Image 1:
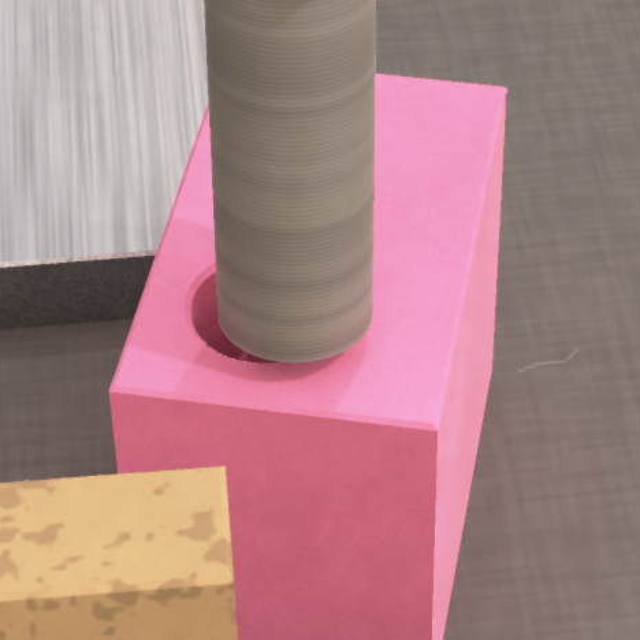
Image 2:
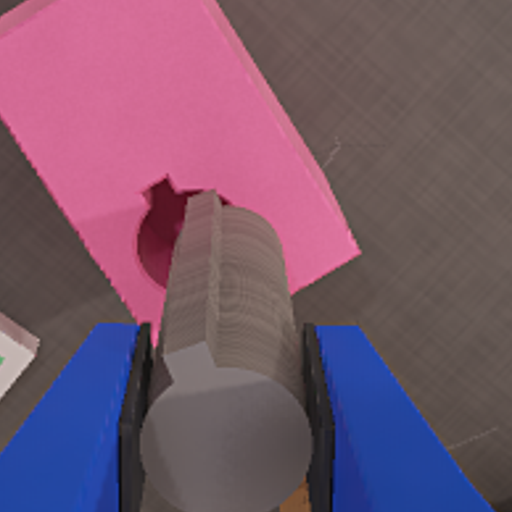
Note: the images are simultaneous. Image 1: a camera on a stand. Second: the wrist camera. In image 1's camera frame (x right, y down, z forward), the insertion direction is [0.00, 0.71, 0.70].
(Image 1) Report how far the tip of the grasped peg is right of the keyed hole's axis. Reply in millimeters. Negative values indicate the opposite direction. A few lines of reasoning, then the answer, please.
Tip at (295, 312), keyed hole at (267, 304)
Gap along the axis ≈ 3.5 mm
Pushed straight in, it lands at (296, 332)
Its miss has a component of 27.7 px right
Scale that way ≈ 7.82 px/mm
Offset = 27.7 / 7.82 = 3.5 mm
Answer: 3.5
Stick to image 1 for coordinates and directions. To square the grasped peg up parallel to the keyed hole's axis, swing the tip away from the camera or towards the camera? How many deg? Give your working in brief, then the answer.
Tip at (295, 312)
30 mm back along its center line: (292, 115)
If it were straight, that would be at (289, 127)
The difference has a component of 13.3 px away from the camera
At about 5.39 px/mm, that's 13.3 / 5.39 = 2.5 mm
Its rear end leans asin(2.5 / 30) = 5° that way, so its tip points towards the camera
Answer: Away, 5 deg
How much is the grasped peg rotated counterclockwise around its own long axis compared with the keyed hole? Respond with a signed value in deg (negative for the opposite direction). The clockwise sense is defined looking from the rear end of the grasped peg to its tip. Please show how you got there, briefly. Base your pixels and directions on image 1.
Across its tip, its midline runs from (224, 296) to (368, 329)
Matched to the keyed hole, that would run from (220, 304) to (371, 321)
So it's rolled about 10° clockwise
Answer: -10
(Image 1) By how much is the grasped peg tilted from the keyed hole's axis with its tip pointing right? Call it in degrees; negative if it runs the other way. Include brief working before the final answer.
Tip at (295, 312)
30 mm back along its center line: (292, 115)
If it were straight, that would be at (289, 127)
The difference has a component of 3.1 px right
At about 8.51 px/mm, that's 3.1 / 8.51 = 0.4 mm
Its rear end leans asin(0.4 / 30) = 1° that way, so its tip points left
Answer: -1
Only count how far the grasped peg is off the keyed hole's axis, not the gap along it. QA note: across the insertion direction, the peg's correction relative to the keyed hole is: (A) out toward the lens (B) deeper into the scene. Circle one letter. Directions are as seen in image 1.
B
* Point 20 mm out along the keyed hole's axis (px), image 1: (262, 186)
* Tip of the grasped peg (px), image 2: (228, 258)
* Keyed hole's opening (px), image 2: (192, 245)
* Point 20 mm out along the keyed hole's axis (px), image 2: (194, 282)
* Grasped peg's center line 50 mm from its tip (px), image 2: (227, 348)
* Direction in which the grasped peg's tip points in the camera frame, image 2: [0.02, 0.00, 1.00]
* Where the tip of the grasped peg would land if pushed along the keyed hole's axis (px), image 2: (227, 252)
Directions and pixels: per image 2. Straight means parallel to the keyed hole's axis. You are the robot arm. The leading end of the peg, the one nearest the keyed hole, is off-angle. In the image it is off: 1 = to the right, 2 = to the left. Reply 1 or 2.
1
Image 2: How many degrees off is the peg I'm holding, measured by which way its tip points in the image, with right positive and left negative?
2°
